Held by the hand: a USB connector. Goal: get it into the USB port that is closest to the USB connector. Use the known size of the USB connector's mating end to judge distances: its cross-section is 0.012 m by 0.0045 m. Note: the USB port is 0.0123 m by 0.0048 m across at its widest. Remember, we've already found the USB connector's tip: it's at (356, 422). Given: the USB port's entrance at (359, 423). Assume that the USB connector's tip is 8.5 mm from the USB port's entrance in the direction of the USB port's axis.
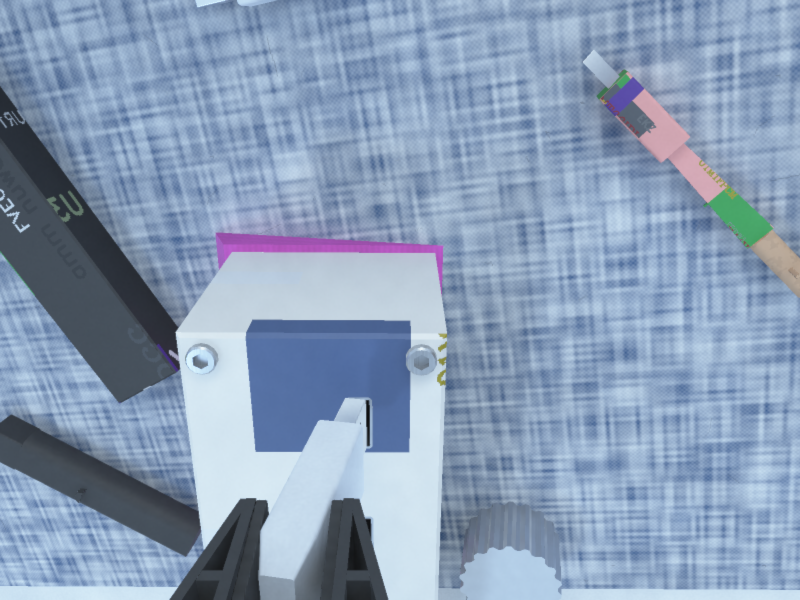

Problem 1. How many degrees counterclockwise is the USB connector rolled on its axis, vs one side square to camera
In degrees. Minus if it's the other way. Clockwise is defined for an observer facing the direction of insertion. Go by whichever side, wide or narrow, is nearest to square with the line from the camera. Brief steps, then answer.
Across its leading end, its midline runs from (345, 421) to (366, 423)
Square to the camera, that would run from (346, 418) to (365, 427)
So it's rolled about 21° counterclockwise
Answer: +21

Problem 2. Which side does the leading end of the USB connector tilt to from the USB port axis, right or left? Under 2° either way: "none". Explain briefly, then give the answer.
Leading end at (356, 422)
30 mm back along its center line: (315, 516)
If it were straight, that would be at (345, 517)
The difference has a component of 30.2 px left
At about 5.82 px/mm, that's 30.2 / 5.82 = 5.2 mm
Its tail end leans asin(5.2 / 30) = 10° that way, so its leading end points right
Answer: right

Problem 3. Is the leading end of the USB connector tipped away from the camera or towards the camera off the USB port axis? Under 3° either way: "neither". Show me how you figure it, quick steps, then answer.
Leading end at (356, 422)
30 mm back along its center line: (315, 516)
If it were straight, that would be at (345, 517)
The difference has a component of 2.8 px away from the camera
At about 4.67 px/mm, that's 2.8 / 4.67 = 0.6 mm
Its tail end leans asin(0.6 / 30) = 1° that way, so its leading end points towards the camera
Answer: neither

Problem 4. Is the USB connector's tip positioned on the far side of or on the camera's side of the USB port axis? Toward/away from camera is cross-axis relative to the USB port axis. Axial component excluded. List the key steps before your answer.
Leading end at (356, 422), USB port at (359, 423)
Gap along the axis ≈ 8.5 mm
Pushed straight in, it lands at (358, 402)
Its miss has a component of 21.1 px towards the camera
Scale that way ≈ 3.84 px/mm
Offset = 21.1 / 3.84 = 5.5 mm
Answer: camera's side
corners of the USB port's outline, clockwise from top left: (348, 399), (369, 399), (370, 446), (349, 446)
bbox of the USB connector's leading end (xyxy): [344, 397, 366, 447]
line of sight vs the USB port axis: 33°
